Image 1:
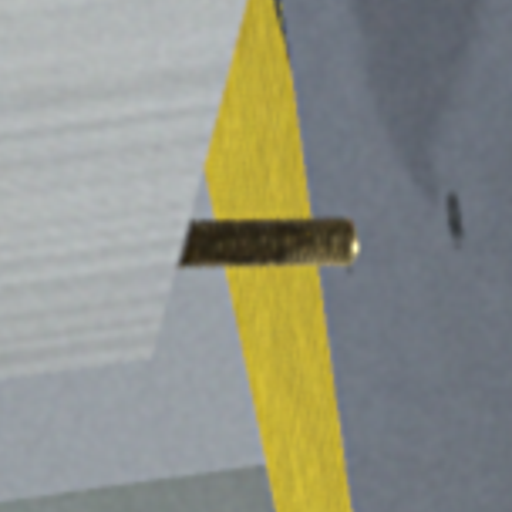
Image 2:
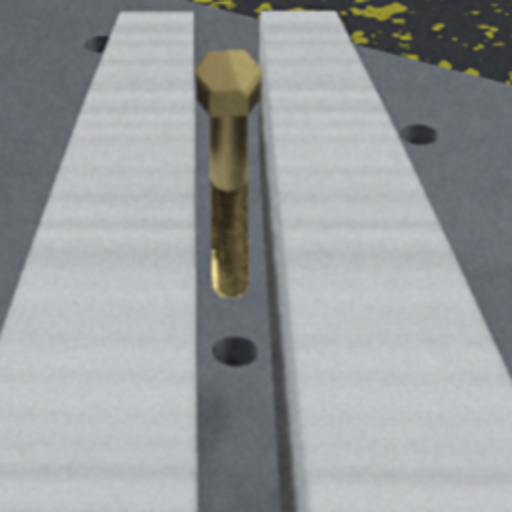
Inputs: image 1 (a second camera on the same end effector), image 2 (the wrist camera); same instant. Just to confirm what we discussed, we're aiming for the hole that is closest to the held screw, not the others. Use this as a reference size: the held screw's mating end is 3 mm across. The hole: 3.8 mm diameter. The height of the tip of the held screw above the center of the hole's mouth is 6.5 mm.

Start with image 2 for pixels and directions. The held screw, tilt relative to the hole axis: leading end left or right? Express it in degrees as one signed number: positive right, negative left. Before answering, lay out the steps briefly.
Leading end at (230, 284)
20 mm back along its center line: (228, 107)
If it were straight, that would be at (231, 67)
The difference has a component of 2.6 px left
At about 13.61 px/mm, that's 2.6 / 13.61 = 0.2 mm
Its back end leans asin(0.2 / 20) = 1° that way, so its leading end points right
Final answer: 1
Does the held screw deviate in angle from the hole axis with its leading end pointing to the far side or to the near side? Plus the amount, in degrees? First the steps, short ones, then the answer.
Leading end at (230, 284)
20 mm back along its center line: (228, 107)
If it were straight, that would be at (231, 67)
The difference has a component of 33.1 px to the near side
At about 6.94 px/mm, that's 33.1 / 6.94 = 4.8 mm
Its back end leans asin(4.8 / 20) = 14° that way, so its leading end points to the far side
Final answer: 14 degrees to the far side
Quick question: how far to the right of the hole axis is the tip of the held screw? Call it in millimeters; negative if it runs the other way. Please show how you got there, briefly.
Leading end at (230, 284), hole at (235, 351)
Gap along the axis ≈ 6.5 mm
Pushed straight in, it lands at (230, 348)
Its miss has a component of 5.1 px left
Scale that way ≈ 12.27 px/mm
Offset = 5.1 / 12.27 = 0.4 mm
Final answer: -0.4
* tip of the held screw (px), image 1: (348, 241)
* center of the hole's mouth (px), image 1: (454, 218)
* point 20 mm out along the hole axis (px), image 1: (124, 263)
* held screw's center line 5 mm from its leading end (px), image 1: (270, 242)
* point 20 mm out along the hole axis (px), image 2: (236, 143)
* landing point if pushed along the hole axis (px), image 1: (455, 226)
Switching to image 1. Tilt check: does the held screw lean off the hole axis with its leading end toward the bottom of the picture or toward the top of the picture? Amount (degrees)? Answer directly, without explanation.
6 degrees down
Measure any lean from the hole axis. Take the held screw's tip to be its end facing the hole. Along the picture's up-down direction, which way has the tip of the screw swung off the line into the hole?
Downward
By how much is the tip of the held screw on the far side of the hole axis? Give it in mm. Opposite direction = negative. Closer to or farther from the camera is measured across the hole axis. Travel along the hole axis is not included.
0.1
